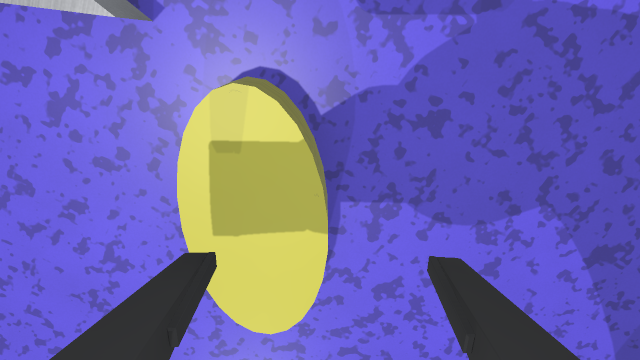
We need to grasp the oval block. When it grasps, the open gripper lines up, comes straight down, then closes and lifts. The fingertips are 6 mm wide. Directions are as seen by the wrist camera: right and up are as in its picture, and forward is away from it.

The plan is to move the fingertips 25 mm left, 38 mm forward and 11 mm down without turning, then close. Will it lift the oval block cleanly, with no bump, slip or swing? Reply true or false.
true
